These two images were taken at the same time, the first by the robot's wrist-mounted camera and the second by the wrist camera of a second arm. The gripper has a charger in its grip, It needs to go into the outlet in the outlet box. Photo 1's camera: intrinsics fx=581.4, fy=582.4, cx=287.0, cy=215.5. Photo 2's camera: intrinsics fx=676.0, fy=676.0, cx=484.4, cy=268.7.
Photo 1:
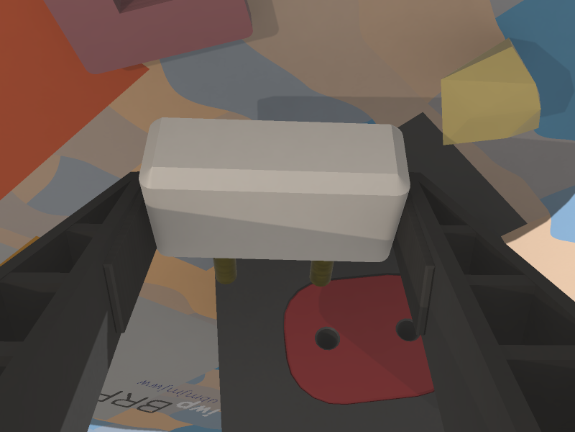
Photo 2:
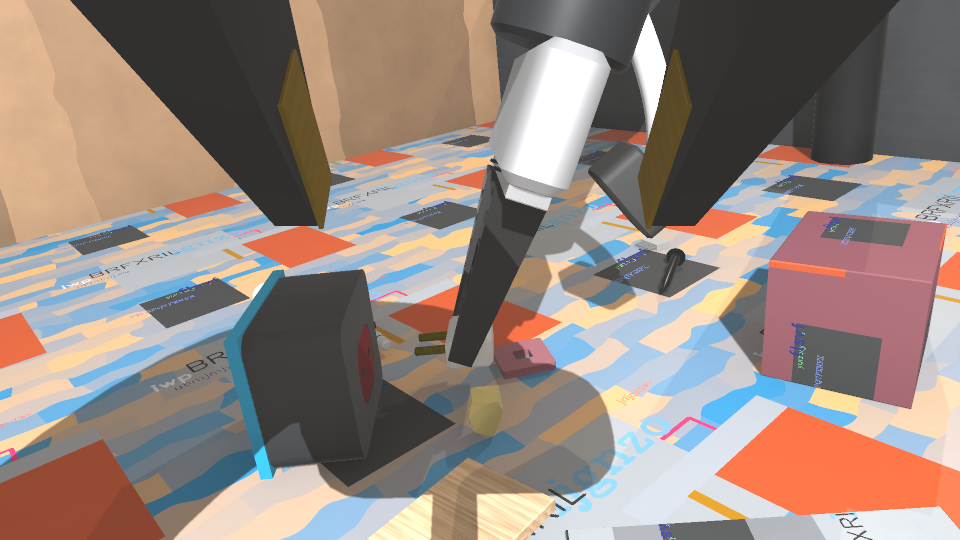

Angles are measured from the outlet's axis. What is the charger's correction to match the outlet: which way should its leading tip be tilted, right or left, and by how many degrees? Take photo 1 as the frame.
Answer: Right, 1.7 degrees
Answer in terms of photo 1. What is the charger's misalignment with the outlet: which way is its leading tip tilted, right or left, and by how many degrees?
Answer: Left, 1.7 degrees
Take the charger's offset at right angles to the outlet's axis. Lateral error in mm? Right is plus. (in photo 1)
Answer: -21.6 mm
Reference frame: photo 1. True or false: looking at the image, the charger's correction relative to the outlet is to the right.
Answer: True
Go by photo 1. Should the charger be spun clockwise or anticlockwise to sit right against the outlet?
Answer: anticlockwise
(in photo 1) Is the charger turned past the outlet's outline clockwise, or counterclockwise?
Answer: clockwise
